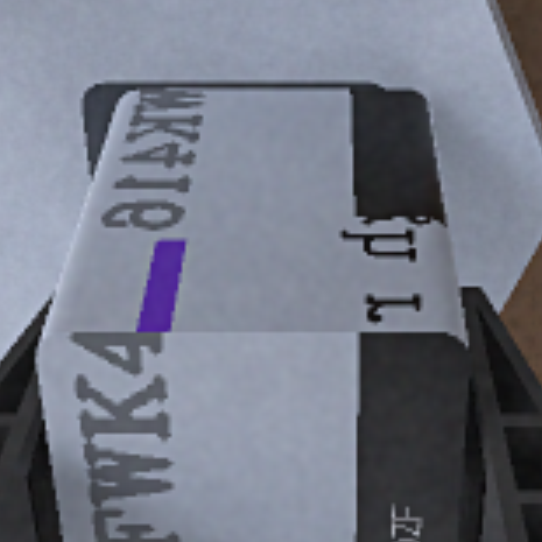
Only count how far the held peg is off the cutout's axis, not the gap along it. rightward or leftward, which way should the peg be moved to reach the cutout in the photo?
leftward
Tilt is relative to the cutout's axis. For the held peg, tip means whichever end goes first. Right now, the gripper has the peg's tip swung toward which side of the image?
Left
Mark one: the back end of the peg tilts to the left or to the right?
right
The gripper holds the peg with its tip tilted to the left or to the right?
The tip is tilted to the left.
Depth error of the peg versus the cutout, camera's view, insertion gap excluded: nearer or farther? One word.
nearer
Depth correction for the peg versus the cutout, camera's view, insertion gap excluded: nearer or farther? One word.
farther
